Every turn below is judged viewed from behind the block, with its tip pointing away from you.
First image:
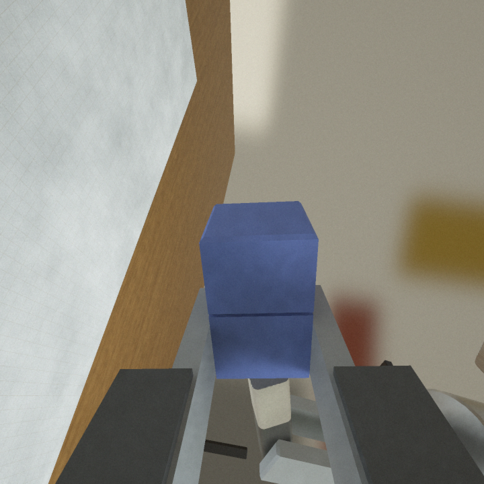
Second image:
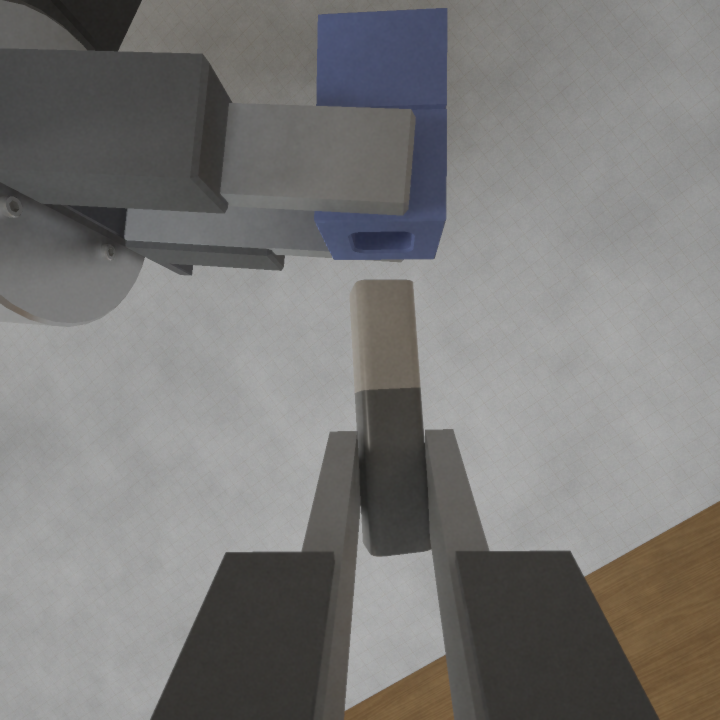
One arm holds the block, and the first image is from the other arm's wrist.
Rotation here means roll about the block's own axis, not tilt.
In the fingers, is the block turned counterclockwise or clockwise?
Clockwise
